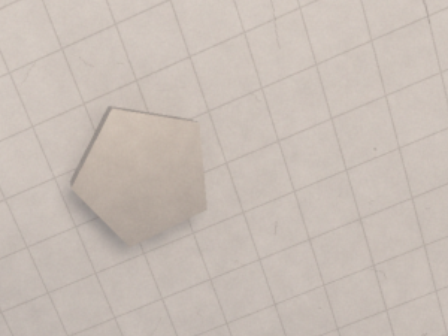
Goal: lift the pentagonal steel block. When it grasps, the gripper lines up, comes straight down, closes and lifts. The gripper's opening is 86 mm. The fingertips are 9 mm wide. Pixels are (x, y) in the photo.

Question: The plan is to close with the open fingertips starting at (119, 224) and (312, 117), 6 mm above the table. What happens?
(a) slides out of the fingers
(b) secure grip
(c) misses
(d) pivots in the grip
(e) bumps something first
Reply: e
